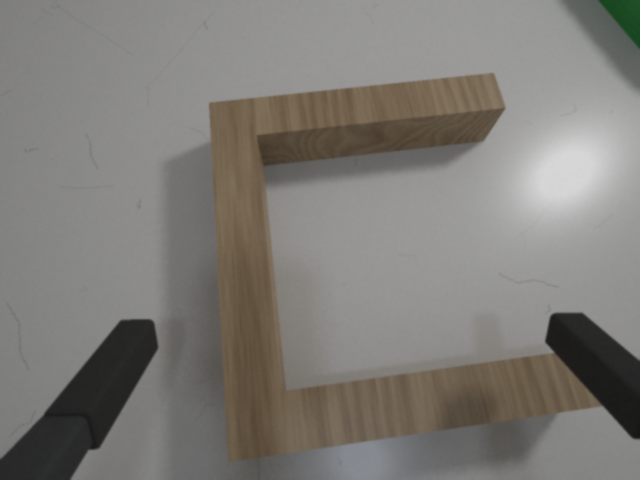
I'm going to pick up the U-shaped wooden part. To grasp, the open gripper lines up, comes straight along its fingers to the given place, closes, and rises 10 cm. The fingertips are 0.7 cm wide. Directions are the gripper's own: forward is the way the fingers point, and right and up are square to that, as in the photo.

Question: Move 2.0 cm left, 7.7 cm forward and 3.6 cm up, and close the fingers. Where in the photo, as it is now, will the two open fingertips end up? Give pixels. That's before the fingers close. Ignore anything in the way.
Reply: (161, 154) and (416, 151)

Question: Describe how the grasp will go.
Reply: It's held firmly, and lifts cleanly.
